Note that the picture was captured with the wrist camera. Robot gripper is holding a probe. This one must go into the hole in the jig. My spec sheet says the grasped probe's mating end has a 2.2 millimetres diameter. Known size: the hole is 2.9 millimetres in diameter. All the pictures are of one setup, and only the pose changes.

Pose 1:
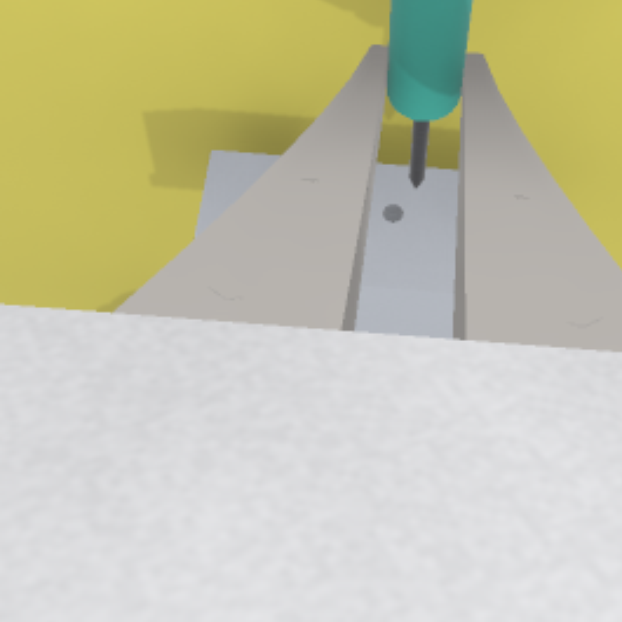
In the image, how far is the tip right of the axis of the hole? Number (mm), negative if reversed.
2.9
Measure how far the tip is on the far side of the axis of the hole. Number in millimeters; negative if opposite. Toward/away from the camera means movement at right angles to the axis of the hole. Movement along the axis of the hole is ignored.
3.5
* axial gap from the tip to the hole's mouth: 1.3 mm

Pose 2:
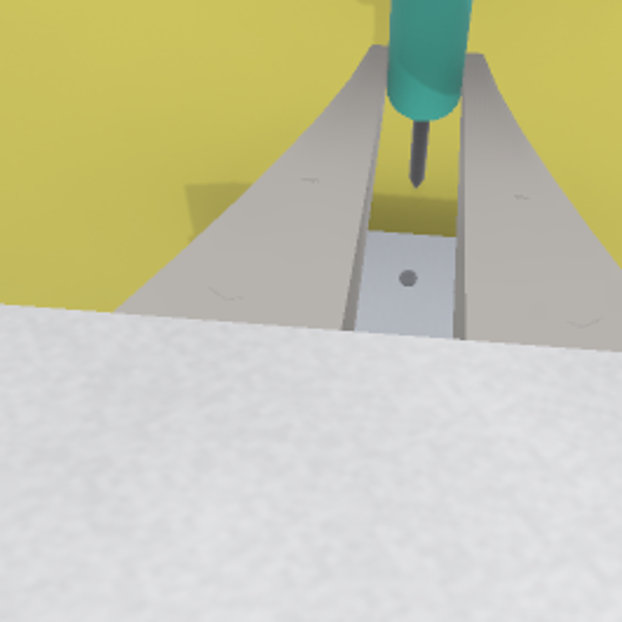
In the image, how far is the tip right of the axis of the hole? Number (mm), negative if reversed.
0.0
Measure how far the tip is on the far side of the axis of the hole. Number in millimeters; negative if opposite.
0.0
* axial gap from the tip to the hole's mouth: 29.6 mm

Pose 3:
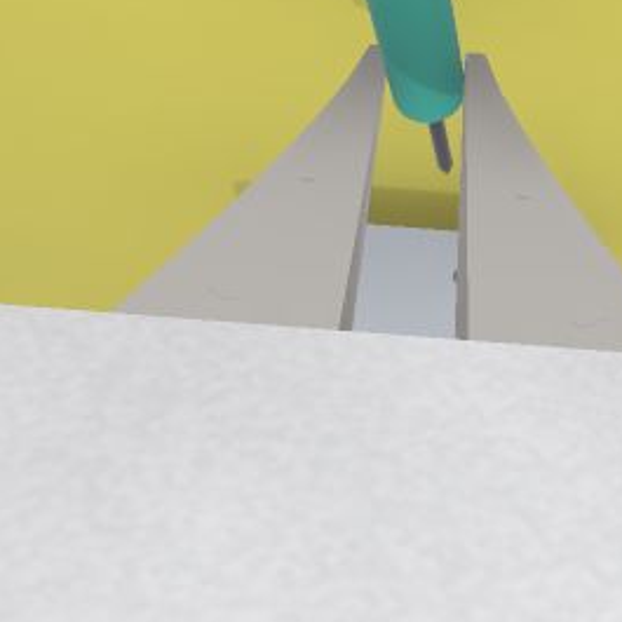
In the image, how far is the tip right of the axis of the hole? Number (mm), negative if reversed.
-4.3
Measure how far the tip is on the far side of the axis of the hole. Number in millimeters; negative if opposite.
3.0
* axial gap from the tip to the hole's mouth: 27.3 mm

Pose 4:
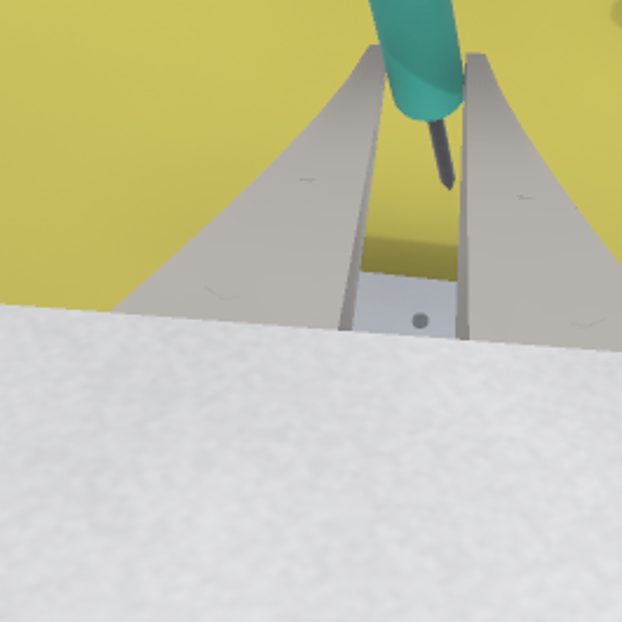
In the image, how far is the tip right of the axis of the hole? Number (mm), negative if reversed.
2.2
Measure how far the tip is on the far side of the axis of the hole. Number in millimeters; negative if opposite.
-0.7
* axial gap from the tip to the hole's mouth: 46.1 mm

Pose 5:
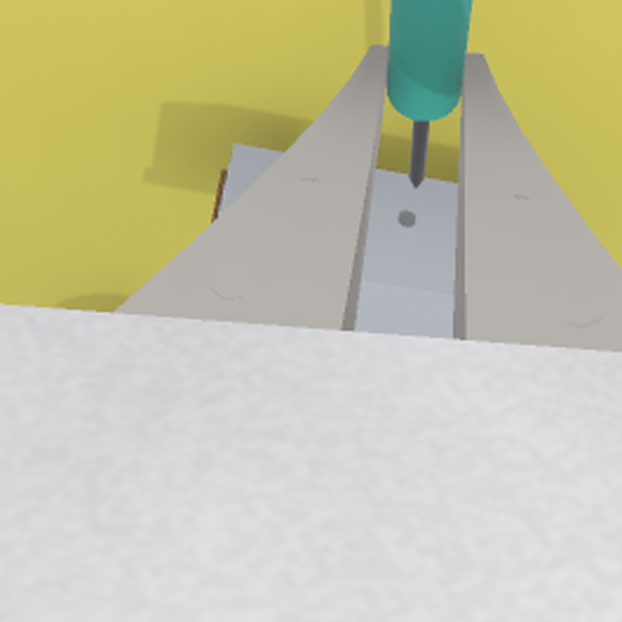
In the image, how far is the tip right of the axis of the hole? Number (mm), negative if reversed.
-0.5
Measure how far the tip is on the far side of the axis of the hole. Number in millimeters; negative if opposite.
-1.2
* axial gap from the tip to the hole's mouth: 9.7 mm
